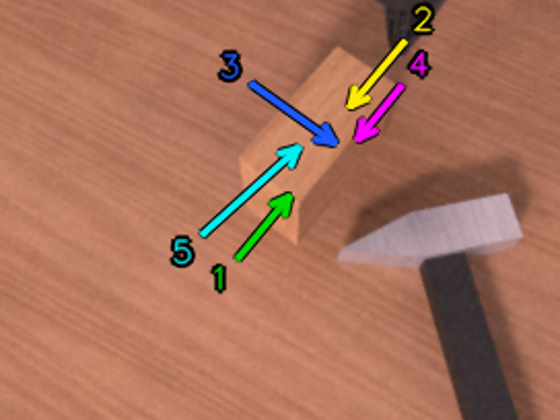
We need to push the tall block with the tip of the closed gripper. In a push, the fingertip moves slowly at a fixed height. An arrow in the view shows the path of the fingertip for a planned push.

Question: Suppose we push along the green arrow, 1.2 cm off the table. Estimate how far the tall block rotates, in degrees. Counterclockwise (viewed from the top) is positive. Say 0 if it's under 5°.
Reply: 0
